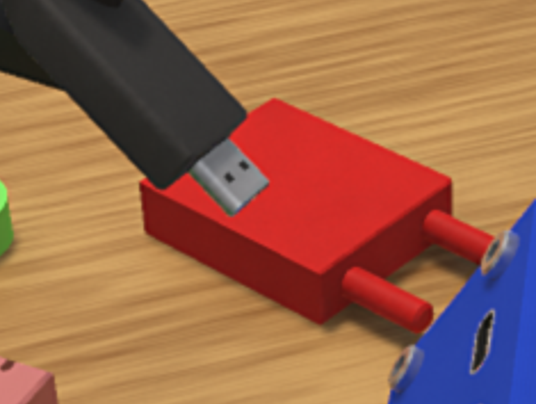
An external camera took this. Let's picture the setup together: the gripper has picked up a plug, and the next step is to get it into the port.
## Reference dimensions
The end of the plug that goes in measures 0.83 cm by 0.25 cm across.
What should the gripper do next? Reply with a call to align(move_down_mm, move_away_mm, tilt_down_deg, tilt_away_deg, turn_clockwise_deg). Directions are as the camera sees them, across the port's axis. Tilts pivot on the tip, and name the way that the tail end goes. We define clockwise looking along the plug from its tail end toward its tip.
align(1.3, 0.5, 18, -11, 0)

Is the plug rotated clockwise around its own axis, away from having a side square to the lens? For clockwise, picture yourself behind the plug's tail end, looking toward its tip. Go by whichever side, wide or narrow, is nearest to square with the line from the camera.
Yes
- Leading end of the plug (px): [251, 200]
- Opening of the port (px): [482, 341]
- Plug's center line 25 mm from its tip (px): [91, 31]
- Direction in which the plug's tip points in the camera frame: [0.69, 0.73, 0.02]
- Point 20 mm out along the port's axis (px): [327, 256]
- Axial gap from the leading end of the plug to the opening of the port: 30.4 mm
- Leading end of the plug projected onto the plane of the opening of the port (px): [489, 331]
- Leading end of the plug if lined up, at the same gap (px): [244, 211]
